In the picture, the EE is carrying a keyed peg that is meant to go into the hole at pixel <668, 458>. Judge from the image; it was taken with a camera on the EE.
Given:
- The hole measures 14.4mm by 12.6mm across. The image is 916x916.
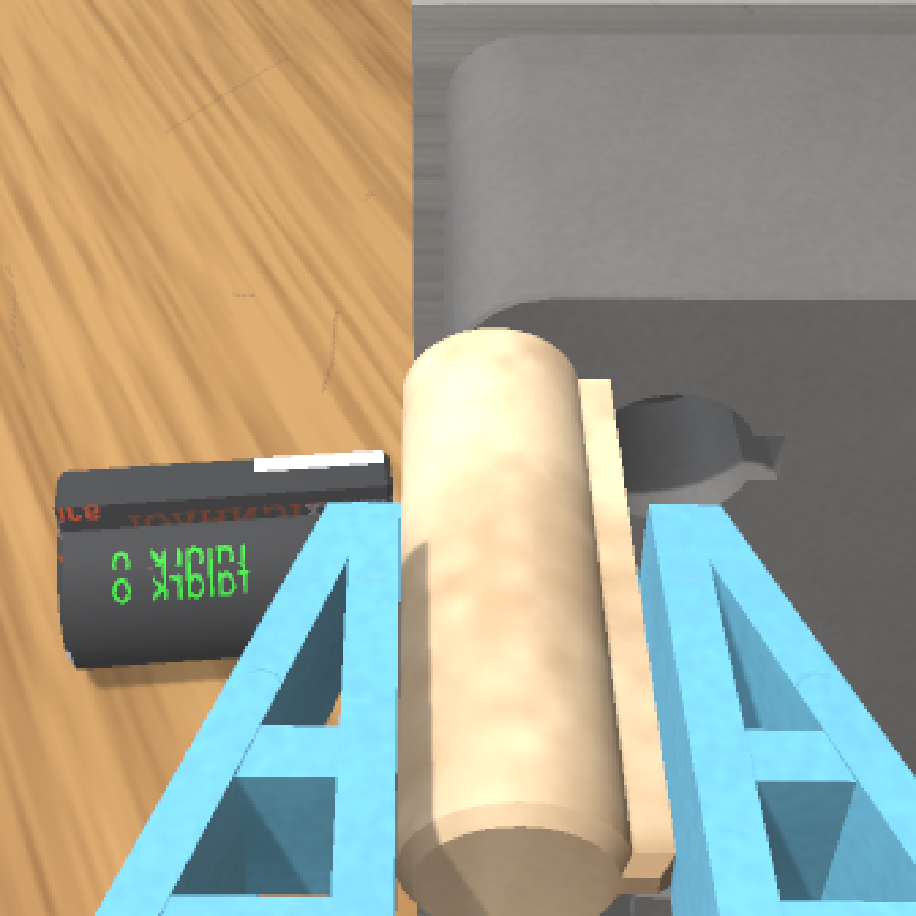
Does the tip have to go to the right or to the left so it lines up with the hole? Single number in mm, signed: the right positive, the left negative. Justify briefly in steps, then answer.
Tip at (490, 386), hole at (668, 458)
Gap along the axis ≈ 7.2 mm
Pushed straight in, it lands at (487, 312)
Its miss has a component of 162.6 px to the left
Scale that way ≈ 14.48 px/mm
Offset = 162.6 / 14.48 = 11.2 mm
Answer: 11.2

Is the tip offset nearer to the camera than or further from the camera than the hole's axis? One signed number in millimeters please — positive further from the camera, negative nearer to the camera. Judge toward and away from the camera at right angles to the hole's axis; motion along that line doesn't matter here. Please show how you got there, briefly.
Tip at (490, 386), hole at (668, 458)
Gap along the axis ≈ 7.2 mm
Pushed straight in, it lands at (487, 312)
Its miss has a component of 164.8 px nearer to the camera
Scale that way ≈ 10.54 px/mm
Offset = 164.8 / 10.54 = 15.6 mm
Answer: -15.6

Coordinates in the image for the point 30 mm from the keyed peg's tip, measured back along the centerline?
(513, 827)

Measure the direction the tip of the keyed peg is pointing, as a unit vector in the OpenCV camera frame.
[0.01, -0.60, 0.80]

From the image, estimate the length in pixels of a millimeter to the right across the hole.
14.0

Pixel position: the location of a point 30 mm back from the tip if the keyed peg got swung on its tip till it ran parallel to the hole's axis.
(513, 823)
